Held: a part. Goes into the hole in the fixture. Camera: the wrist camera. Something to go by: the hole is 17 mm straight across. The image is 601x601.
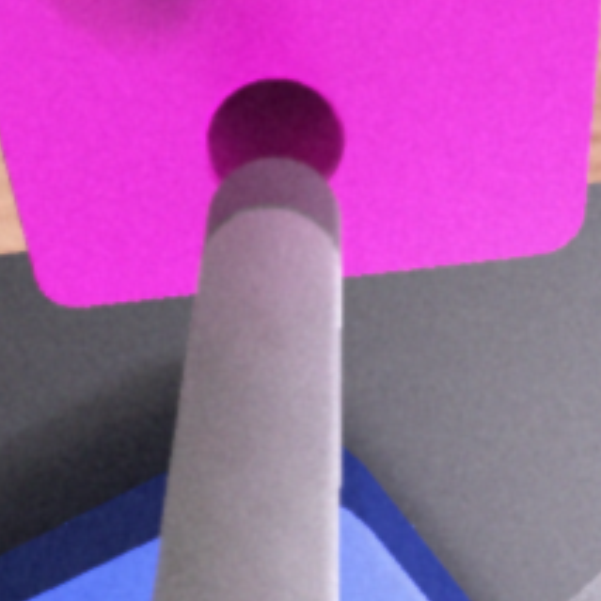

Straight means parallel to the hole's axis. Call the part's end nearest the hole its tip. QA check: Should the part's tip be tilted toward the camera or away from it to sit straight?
The tip should be tilted 8.2° toward the camera.

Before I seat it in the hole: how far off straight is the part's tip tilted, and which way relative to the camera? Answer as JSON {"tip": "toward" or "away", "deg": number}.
{"tip": "away", "deg": 8.2}

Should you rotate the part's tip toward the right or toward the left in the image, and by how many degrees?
Toward the left, 3.0°

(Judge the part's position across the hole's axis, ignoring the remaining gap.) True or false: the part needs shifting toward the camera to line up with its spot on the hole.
True
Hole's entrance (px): (272, 144)
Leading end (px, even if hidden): (273, 221)
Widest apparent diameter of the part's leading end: 118 px
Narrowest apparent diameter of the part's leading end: 112 px
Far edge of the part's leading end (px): (275, 275)
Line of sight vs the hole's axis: 31.4°
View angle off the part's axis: 25.9°
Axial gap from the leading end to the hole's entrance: 1.30 cm
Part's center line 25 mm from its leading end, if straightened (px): (278, 352)
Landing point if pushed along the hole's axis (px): (271, 160)
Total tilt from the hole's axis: 8.8°
